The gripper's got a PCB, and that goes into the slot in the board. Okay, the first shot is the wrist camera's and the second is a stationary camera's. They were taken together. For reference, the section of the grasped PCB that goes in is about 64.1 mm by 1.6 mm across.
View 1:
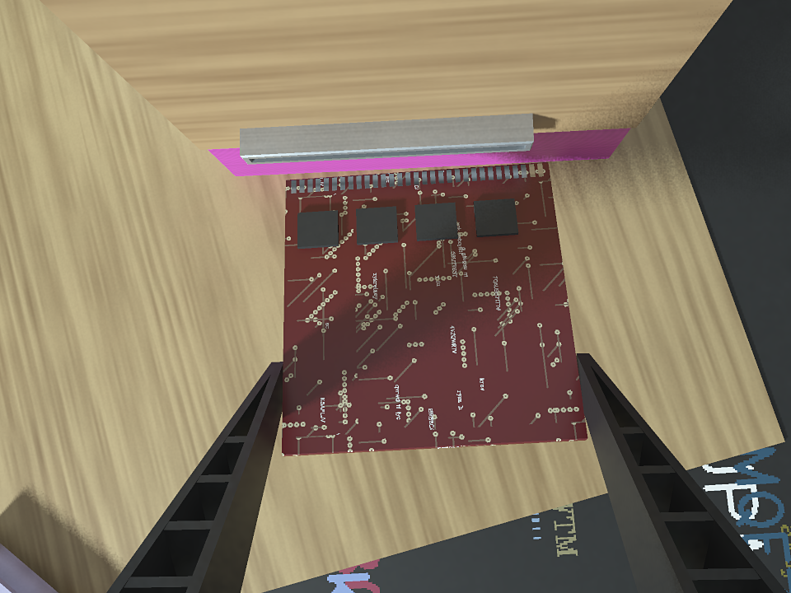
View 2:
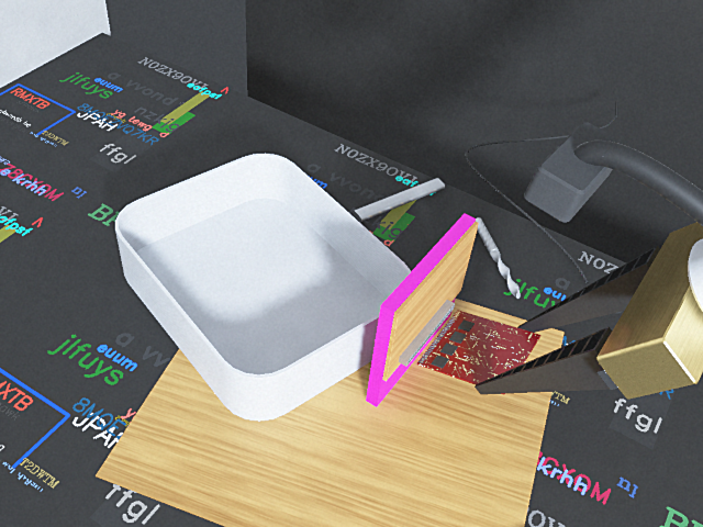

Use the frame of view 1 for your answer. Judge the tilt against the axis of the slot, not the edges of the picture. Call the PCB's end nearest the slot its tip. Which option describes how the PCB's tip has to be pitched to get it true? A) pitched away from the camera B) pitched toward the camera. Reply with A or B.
B
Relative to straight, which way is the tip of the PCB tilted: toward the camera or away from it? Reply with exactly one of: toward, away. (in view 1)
away
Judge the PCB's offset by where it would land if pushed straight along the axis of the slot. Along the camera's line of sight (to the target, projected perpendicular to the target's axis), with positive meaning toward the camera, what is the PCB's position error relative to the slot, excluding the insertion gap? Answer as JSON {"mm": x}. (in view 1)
{"mm": -7}
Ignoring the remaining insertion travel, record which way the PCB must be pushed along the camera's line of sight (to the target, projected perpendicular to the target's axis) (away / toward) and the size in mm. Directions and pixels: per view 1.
Toward, 7 mm
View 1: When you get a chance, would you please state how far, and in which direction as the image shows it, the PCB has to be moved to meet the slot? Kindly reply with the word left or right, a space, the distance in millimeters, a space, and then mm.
left 7 mm
